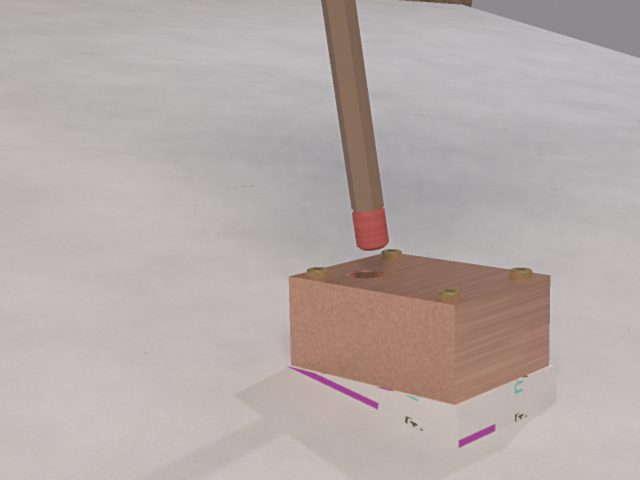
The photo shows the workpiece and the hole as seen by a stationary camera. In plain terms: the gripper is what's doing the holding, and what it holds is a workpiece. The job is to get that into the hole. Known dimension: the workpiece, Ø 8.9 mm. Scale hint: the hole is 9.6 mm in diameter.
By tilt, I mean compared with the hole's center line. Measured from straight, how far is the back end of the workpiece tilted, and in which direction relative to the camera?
6°, toward the camera

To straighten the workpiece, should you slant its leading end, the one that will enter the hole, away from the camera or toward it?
toward

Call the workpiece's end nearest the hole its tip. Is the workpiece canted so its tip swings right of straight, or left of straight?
Right

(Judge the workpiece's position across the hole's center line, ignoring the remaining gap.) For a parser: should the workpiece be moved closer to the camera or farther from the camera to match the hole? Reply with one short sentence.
It should be moved closer to the camera.

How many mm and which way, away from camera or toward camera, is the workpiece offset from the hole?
4.0 mm away from the camera.

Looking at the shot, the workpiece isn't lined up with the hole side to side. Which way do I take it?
Left

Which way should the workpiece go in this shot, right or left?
It should go left.
